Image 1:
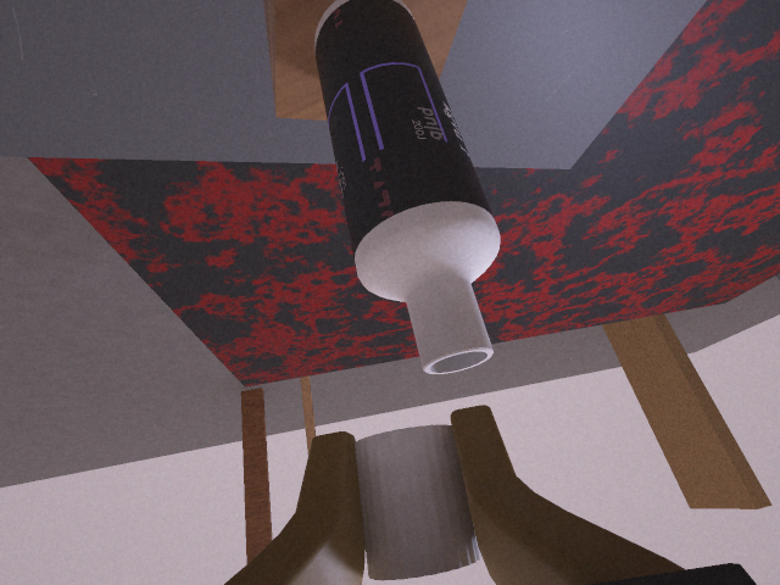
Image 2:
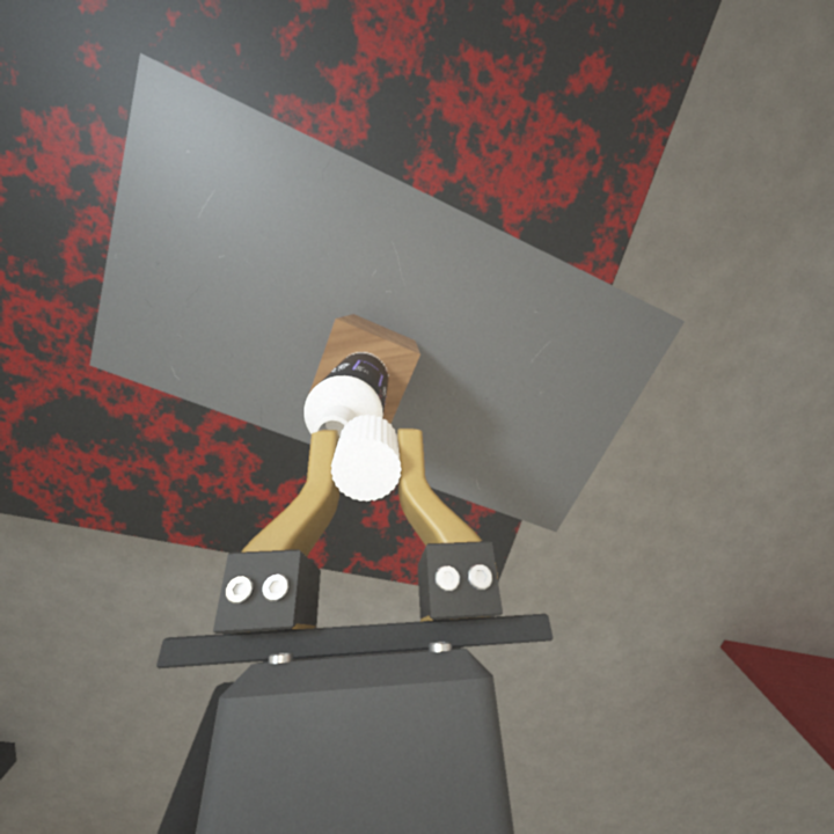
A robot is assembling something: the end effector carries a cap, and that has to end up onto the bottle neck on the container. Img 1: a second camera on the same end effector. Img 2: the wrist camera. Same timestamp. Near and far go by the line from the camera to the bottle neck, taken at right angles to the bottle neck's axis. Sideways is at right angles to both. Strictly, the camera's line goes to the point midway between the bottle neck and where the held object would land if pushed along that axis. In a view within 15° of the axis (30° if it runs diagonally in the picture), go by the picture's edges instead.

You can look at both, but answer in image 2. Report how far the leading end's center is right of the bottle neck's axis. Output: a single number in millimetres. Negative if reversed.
12.8
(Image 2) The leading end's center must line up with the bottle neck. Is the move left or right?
Left
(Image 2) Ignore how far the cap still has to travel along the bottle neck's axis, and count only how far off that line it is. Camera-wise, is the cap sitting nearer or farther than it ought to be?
nearer
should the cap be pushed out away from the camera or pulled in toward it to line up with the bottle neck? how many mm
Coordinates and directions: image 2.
pushed out away from the camera, 6.8 mm
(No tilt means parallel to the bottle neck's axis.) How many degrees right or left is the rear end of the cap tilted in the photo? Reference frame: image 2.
3° right.
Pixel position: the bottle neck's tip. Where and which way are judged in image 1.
[458, 362]
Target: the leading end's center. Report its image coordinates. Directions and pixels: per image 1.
[404, 436]
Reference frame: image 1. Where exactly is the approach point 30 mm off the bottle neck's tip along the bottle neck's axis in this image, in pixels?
[506, 526]
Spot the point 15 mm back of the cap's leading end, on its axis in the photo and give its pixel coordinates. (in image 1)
[417, 521]
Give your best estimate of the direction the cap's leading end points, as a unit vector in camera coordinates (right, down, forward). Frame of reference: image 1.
[-0.15, -0.88, 0.46]
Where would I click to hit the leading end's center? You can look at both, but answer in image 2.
[369, 442]
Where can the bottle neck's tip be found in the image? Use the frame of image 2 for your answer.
[333, 435]
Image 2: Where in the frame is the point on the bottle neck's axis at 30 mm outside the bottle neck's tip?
[315, 470]
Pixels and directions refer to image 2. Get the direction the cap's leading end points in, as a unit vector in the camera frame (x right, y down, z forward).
[-0.09, -0.32, 0.94]
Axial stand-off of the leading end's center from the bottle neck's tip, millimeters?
11.3 mm
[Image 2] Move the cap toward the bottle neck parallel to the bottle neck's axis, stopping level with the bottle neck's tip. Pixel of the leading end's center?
[371, 431]
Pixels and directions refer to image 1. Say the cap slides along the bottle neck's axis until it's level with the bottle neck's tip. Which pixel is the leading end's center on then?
[392, 381]
